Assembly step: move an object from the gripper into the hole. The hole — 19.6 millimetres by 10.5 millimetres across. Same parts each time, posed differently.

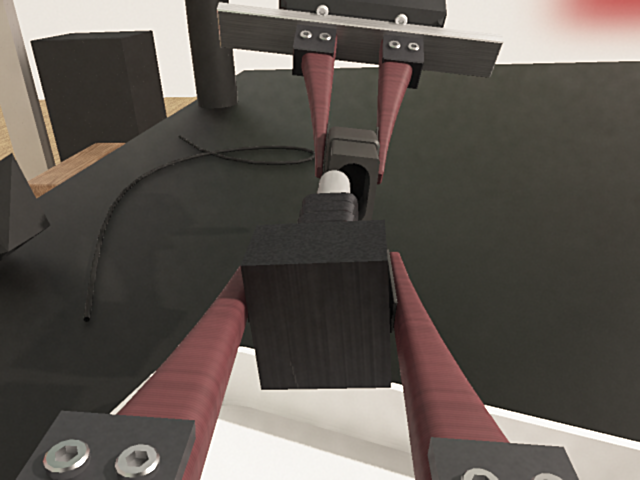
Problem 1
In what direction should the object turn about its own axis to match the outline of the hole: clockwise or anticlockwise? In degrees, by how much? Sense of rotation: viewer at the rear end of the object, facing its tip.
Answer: 10° clockwise
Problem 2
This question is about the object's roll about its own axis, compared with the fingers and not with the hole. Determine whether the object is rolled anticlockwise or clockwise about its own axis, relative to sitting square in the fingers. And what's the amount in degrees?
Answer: 8° anticlockwise
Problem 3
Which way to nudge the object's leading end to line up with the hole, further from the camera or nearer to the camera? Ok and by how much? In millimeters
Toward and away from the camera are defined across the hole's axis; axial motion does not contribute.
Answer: 1 mm further
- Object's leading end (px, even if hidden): (335, 197)
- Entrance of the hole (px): (350, 194)
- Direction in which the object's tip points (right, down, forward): [0.06, -0.45, 0.89]

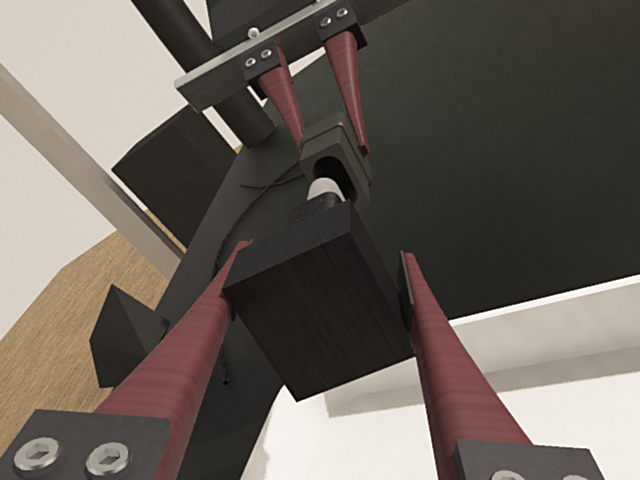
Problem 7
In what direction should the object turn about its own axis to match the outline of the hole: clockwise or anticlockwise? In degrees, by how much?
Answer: 0°
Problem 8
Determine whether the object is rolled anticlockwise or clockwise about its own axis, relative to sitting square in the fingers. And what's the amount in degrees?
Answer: 31° anticlockwise
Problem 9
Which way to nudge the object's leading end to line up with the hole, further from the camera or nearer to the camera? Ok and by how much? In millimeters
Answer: 0 mm
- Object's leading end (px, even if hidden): (331, 204)
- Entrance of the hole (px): (335, 183)
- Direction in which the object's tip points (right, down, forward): [0.03, -0.40, 0.92]

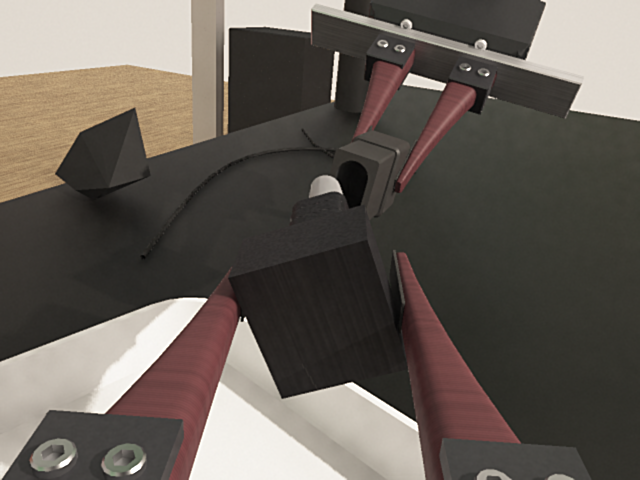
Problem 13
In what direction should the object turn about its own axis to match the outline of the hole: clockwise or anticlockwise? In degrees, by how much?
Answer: 31° clockwise
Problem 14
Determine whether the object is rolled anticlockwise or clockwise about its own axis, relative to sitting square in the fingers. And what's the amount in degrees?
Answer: 22° anticlockwise
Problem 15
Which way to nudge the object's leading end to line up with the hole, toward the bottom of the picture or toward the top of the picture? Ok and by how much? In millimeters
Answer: 0 mm
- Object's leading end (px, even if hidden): (330, 202)
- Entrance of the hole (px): (348, 190)
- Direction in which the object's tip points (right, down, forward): [0.03, -0.41, 0.91]

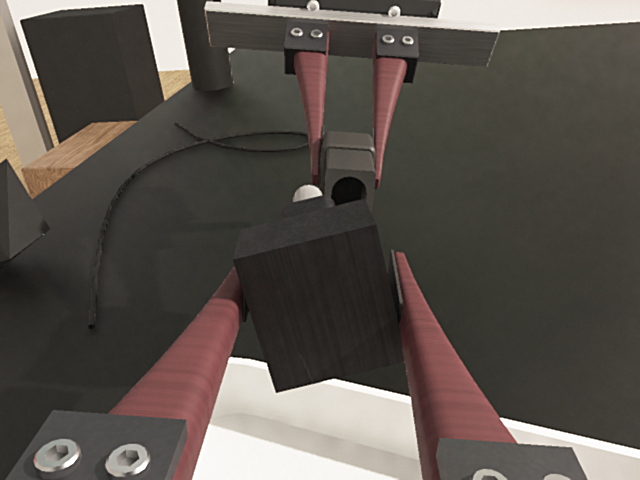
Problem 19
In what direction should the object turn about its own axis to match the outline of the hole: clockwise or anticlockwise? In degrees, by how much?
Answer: 17° clockwise
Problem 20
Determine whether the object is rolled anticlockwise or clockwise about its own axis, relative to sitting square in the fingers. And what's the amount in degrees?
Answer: 17° anticlockwise
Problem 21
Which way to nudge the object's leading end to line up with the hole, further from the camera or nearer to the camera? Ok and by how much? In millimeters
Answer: 1 mm nearer
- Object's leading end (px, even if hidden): (312, 213)
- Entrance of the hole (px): (347, 207)
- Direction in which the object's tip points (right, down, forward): [-0.07, -0.32, 0.94]

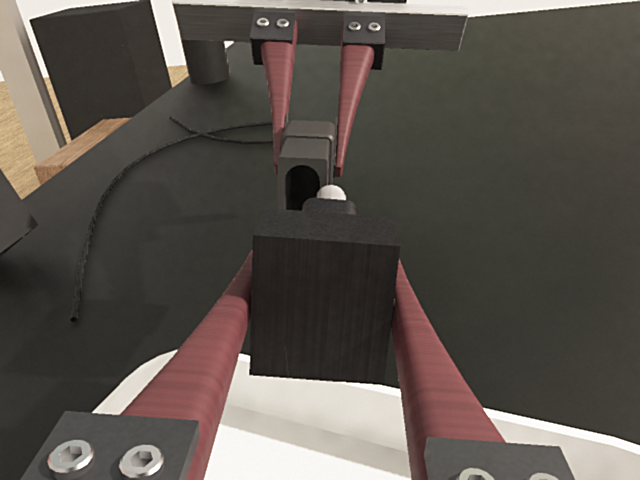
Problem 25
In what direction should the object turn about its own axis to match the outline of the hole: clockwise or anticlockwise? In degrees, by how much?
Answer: 2° anticlockwise
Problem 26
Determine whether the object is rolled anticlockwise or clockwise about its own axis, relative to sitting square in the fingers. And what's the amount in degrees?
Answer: 0°
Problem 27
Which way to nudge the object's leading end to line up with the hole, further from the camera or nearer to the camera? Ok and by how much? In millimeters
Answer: 2 mm nearer
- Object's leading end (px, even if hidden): (329, 213)
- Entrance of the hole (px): (302, 196)
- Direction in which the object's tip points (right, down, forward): [0.02, -0.33, 0.95]

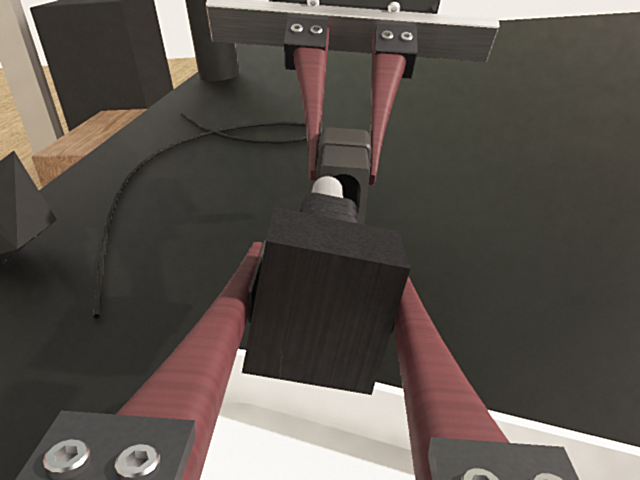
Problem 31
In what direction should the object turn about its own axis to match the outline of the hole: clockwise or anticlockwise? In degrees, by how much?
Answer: 8° anticlockwise
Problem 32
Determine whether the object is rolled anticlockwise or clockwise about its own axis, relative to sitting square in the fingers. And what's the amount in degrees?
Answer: 8° clockwise
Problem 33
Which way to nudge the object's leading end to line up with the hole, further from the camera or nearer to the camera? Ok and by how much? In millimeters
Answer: 2 mm further
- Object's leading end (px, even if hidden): (324, 204)
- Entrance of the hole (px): (342, 204)
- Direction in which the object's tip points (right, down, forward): [-0.01, -0.40, 0.92]
